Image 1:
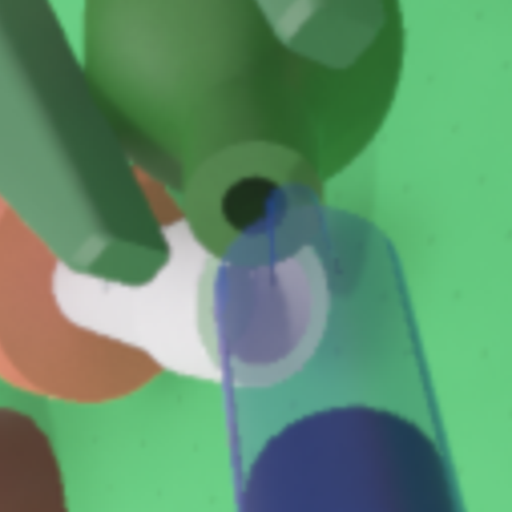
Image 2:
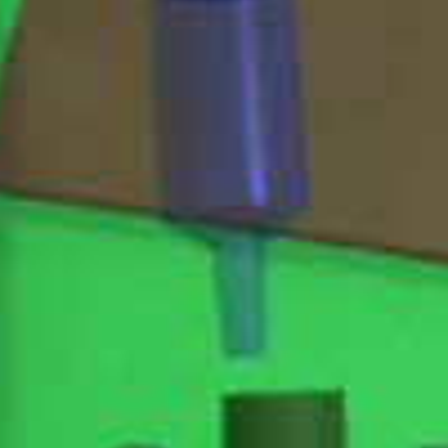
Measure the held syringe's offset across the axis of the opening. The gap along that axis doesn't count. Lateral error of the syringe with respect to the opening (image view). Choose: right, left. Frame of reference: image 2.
Left
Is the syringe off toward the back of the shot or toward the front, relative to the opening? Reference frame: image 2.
Toward the back
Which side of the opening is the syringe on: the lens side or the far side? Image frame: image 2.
the far side
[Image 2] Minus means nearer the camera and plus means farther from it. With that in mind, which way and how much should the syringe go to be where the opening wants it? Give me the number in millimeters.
-1.2 mm
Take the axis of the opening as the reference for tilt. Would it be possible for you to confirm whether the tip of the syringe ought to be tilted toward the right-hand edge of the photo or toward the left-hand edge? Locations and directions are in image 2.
It ought to be tilted toward the left-hand edge.
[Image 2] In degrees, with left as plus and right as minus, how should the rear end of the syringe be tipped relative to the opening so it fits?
-3°
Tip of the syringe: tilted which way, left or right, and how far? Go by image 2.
3° to the right
